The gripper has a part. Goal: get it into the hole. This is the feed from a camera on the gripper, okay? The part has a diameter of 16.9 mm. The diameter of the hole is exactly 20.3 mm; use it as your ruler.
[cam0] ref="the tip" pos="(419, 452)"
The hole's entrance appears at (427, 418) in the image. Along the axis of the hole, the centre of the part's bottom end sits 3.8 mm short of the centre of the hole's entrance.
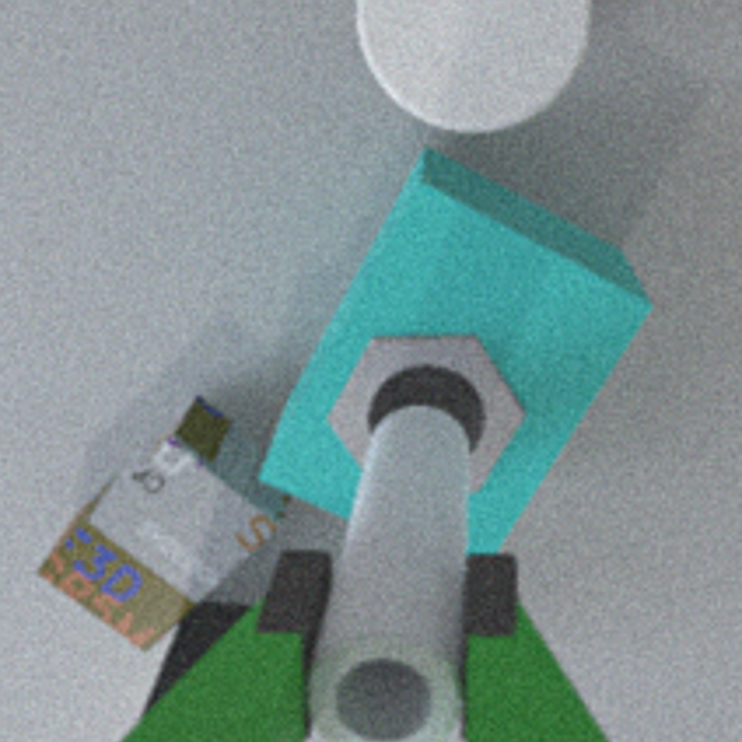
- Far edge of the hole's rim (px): (423, 471)
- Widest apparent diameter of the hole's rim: 118 px
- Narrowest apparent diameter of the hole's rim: 106 px
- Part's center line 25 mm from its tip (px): (408, 527)
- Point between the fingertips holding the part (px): (398, 597)
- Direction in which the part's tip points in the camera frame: [-0.01, -0.26, 0.97]
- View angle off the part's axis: 26°
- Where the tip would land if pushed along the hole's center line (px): (420, 441)
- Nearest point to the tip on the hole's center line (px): (426, 428)

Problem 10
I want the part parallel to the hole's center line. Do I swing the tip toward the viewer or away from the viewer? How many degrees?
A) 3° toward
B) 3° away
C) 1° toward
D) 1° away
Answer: A

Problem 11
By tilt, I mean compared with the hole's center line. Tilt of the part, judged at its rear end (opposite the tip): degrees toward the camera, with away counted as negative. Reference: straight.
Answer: 3°

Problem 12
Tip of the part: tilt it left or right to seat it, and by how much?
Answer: Left by 2°

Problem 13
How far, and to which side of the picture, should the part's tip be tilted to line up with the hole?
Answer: 2° to the left

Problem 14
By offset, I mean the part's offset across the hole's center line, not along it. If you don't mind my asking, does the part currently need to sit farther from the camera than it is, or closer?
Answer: closer
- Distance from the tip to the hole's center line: 5 mm
